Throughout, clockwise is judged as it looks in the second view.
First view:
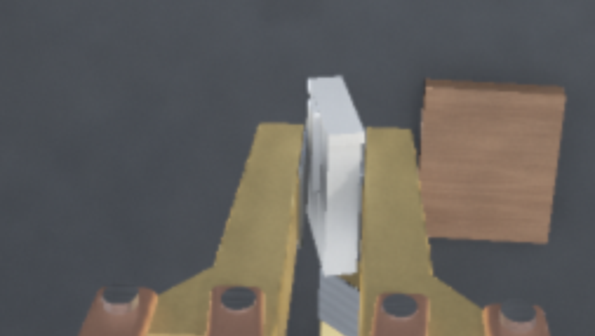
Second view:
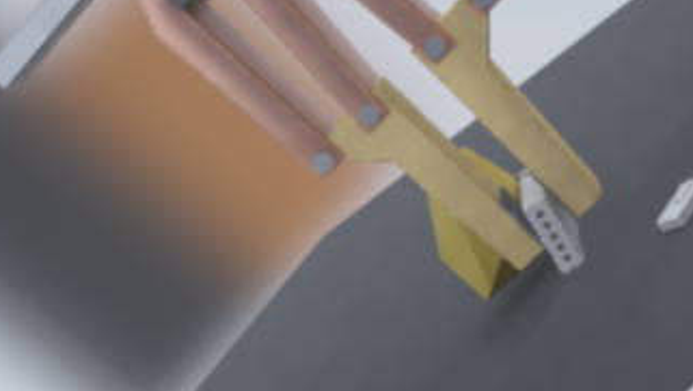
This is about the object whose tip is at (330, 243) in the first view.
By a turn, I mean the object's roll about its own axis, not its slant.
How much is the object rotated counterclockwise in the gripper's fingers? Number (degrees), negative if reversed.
-13
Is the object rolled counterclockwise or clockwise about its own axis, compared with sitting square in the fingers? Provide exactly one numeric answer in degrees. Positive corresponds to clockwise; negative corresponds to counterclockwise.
13
